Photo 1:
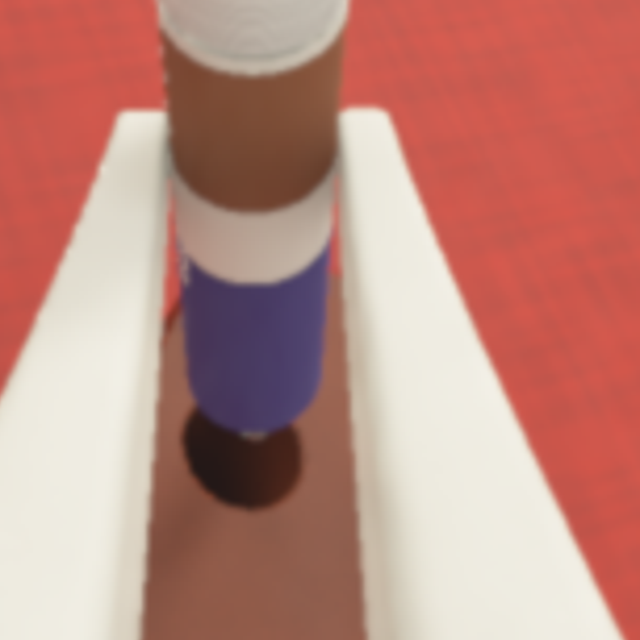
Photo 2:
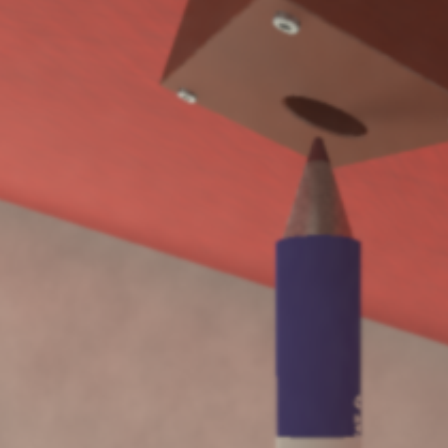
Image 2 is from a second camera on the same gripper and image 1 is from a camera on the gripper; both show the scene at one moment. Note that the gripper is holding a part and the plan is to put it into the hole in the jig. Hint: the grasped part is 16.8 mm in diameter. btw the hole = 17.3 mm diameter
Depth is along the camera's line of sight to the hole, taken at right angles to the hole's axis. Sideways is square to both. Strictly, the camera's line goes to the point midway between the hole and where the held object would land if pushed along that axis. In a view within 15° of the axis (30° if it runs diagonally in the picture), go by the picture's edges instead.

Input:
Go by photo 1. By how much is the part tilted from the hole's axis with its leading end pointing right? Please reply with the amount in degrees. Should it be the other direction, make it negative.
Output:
15
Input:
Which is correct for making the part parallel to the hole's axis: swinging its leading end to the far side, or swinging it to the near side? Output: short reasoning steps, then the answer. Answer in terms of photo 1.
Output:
Leading end at (254, 435)
50 mm back along its center line: (253, 250)
If it were straight, that would be at (407, 256)
The difference has a component of 79.5 px to the near side
At about 7.14 px/mm, that's 79.5 / 7.14 = 11.1 mm
Its rear end leans asin(11.1 / 50) = 13° that way, so its leading end points to the far side
=> Near side
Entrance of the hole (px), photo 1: (244, 447)
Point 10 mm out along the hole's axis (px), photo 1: (270, 417)
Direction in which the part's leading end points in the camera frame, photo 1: [0.00, 0.61, 0.79]
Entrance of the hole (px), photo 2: (325, 118)
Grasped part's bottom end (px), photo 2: (318, 138)
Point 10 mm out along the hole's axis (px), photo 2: (307, 167)
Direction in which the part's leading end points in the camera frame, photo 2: [0.00, -1.00, -0.04]
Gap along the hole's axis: 4.0 mm
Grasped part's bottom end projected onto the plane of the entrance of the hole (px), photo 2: (325, 118)
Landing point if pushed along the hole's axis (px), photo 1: (244, 447)
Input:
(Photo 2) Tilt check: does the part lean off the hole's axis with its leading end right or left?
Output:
Left
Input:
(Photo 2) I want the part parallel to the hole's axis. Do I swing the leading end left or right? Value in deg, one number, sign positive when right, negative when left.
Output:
20
